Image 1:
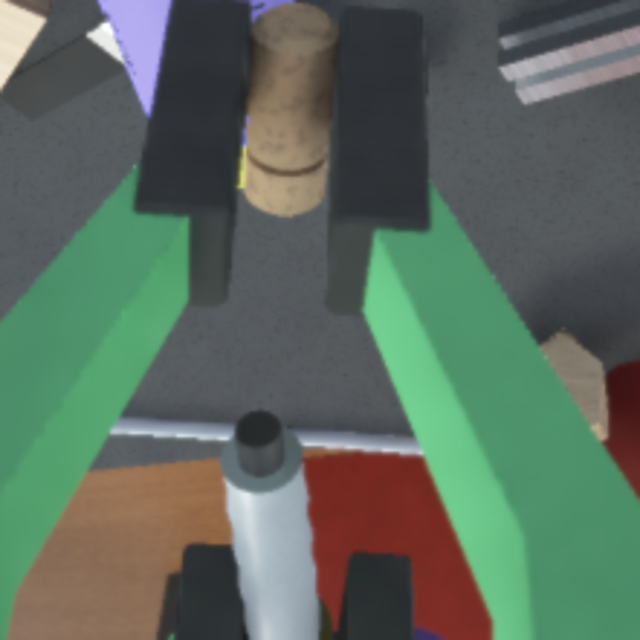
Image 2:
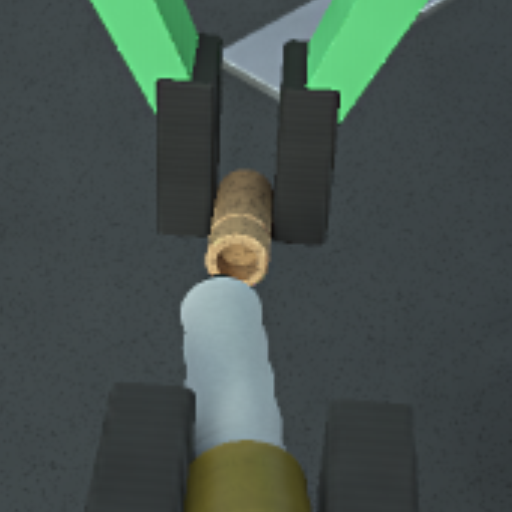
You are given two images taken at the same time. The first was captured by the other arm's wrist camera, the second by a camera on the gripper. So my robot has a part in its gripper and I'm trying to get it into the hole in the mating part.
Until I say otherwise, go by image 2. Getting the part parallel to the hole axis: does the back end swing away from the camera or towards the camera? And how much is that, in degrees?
Away, 1°
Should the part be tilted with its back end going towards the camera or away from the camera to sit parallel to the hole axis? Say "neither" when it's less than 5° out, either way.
neither
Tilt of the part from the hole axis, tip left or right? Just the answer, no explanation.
Left
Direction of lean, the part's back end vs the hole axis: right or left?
Right
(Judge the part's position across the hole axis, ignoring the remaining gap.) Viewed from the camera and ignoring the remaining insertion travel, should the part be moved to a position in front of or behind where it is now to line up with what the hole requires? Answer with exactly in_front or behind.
behind
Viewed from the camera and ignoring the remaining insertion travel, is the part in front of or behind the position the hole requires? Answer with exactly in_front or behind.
in_front
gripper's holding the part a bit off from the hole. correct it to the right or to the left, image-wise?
to the right
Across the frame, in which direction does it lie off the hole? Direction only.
left
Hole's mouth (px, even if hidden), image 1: (284, 189)
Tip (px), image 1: (258, 428)
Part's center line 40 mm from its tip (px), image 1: (284, 629)
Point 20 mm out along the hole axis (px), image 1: (275, 311)
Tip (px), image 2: (218, 292)
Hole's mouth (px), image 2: (237, 262)
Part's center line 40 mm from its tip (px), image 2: (242, 489)
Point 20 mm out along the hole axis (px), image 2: (228, 333)
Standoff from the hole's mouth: 28.0 mm
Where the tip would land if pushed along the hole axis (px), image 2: (232, 195)
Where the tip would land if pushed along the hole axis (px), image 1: (268, 258)
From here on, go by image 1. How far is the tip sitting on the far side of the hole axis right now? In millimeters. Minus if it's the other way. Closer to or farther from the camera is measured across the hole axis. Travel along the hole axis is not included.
-11.4
